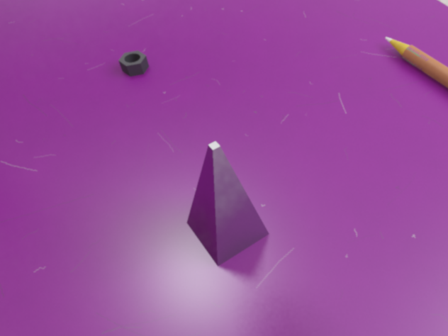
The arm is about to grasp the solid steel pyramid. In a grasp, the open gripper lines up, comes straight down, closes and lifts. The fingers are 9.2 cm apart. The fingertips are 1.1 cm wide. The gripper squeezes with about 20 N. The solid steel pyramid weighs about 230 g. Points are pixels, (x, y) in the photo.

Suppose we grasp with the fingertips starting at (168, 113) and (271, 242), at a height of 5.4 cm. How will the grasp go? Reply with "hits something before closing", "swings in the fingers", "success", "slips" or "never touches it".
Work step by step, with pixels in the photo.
Way in: clear.
The fingers overlap it by 1.3 cm from their tips.
Width at the pads: 0.9 cm
Once gripped, the pads press on it about 15° from head-on.
Weight: about 230 g
Center of mass: (224, 209), 0.1 cm horizontally from the middle of where it's gripped
The pads can hold that.
Answer: success
